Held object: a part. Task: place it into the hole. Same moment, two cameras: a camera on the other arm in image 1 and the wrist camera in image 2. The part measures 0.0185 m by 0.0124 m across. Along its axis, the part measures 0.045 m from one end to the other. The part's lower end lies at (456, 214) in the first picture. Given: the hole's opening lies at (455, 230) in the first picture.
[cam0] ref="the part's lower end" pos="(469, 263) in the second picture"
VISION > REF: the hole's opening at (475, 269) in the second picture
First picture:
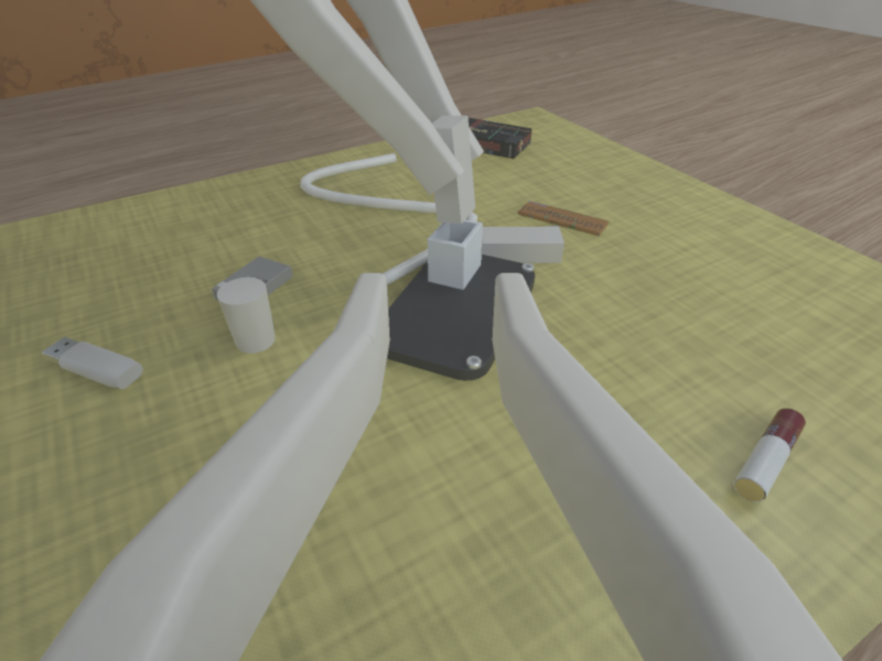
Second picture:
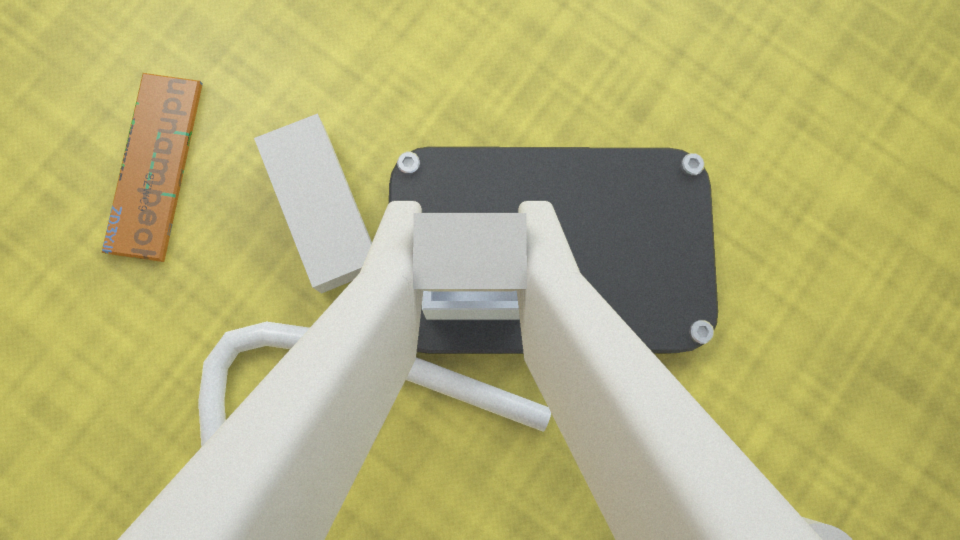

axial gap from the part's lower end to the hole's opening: 0.80 cm
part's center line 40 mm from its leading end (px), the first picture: (448, 132)
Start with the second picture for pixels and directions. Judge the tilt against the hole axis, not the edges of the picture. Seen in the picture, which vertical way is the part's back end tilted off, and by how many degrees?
Down, 7°
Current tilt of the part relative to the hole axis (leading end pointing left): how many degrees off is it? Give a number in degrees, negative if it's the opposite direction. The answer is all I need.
-1
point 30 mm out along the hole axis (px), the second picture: (479, 244)
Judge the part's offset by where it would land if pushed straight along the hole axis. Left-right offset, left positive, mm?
1.5 mm
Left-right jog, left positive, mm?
-1.5 mm
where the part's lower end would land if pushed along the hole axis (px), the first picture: (456, 229)
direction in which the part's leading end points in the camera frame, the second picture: [0.00, 0.04, 1.00]
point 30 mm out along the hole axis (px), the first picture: (456, 173)
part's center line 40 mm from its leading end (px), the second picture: (469, 252)
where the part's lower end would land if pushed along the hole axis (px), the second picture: (469, 269)
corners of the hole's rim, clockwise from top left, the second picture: (431, 238), (519, 238), (520, 300), (431, 300)
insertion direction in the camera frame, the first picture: [0.01, 0.77, 0.63]
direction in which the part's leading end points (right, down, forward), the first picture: [0.11, 0.81, 0.58]
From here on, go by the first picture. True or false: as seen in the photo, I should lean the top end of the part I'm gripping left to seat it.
False
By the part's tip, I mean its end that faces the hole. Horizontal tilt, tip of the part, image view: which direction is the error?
Right
